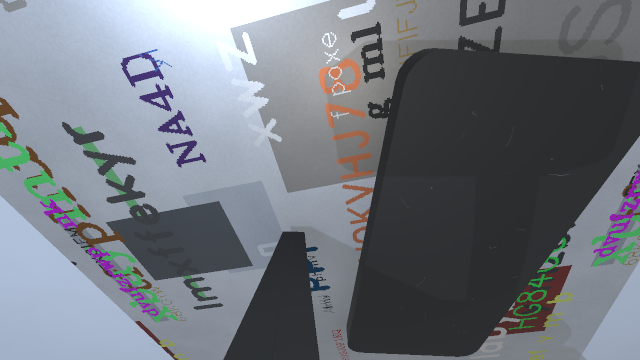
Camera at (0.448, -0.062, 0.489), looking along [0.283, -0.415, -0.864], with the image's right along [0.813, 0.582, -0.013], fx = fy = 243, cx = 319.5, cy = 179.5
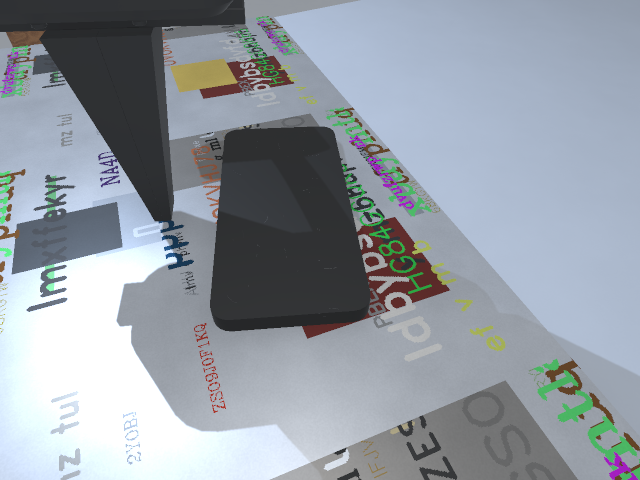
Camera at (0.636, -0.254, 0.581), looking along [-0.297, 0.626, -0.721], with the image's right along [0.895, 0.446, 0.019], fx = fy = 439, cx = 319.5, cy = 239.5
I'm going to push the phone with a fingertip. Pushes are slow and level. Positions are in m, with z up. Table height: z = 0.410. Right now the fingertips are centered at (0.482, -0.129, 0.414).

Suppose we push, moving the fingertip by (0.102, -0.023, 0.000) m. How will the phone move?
It slides, and turns counterclockwise by about 25° (seen from above).
